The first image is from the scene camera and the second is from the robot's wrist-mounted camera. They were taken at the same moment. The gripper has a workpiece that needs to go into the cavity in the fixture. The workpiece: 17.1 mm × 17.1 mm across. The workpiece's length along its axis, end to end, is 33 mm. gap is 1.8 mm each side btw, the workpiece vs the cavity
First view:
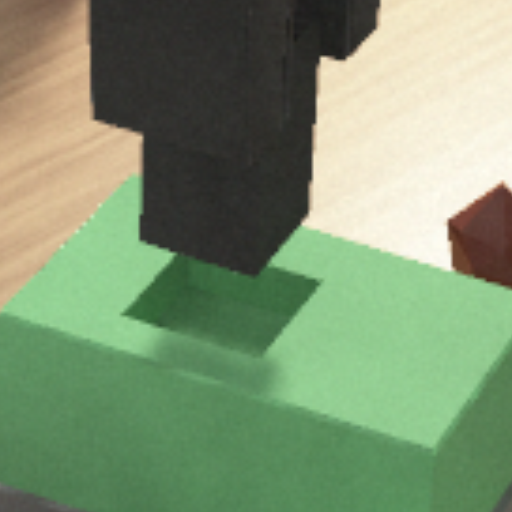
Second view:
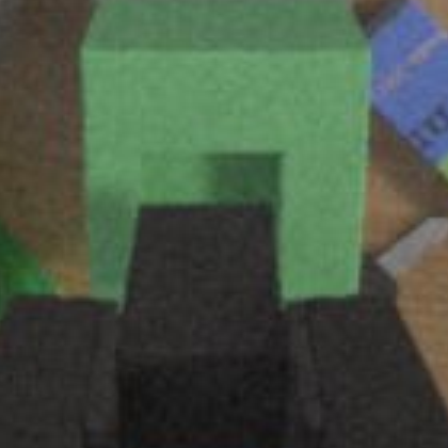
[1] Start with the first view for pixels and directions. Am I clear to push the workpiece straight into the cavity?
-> Yes. It's lined up and straight, so guide it straight in.
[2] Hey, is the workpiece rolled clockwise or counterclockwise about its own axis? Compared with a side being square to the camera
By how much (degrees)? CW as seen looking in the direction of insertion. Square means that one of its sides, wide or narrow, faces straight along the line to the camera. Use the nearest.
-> 24° clockwise
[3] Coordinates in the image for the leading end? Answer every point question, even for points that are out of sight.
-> (225, 229)
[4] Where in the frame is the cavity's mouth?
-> (223, 298)
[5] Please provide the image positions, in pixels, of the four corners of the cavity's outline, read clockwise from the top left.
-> (189, 240), (323, 281), (259, 358), (121, 315)
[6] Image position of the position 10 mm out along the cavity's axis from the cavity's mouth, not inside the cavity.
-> (226, 238)
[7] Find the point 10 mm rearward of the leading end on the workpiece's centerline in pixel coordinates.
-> (228, 168)
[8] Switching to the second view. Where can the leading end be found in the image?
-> (205, 256)
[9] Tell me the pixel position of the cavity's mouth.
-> (210, 214)
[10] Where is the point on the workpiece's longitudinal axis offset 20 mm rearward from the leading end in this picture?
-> (203, 342)
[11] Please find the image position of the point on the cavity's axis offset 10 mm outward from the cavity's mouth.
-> (210, 248)
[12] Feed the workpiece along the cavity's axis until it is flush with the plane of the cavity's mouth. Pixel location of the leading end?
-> (205, 215)
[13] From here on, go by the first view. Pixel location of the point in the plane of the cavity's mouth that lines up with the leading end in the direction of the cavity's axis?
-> (222, 300)
